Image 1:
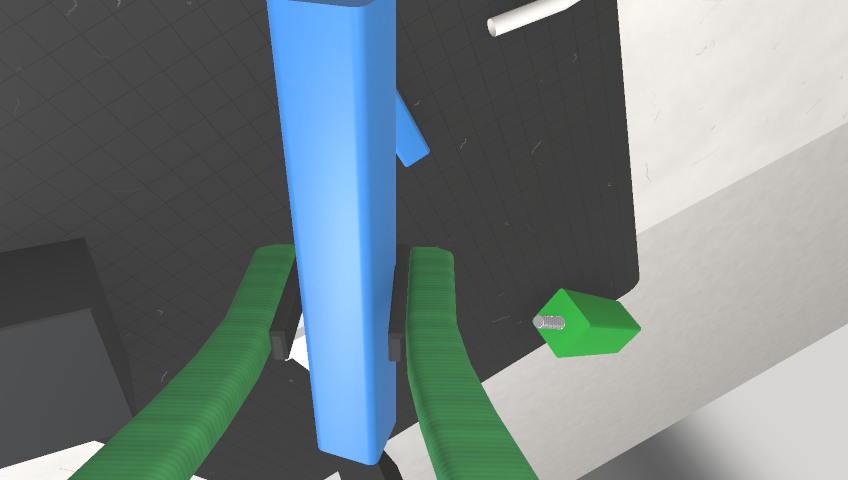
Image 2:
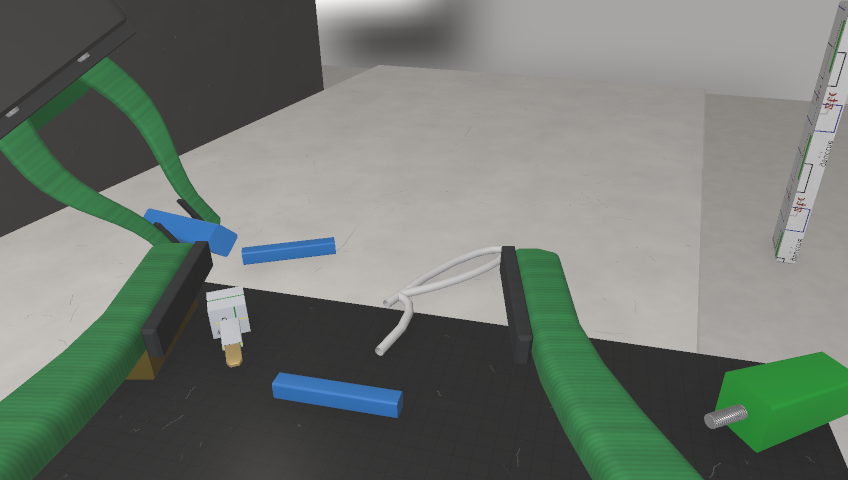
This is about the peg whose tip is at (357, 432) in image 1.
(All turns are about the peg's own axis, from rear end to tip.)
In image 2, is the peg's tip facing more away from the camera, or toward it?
Toward

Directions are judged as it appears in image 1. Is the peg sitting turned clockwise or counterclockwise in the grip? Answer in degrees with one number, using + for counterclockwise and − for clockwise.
-16.8
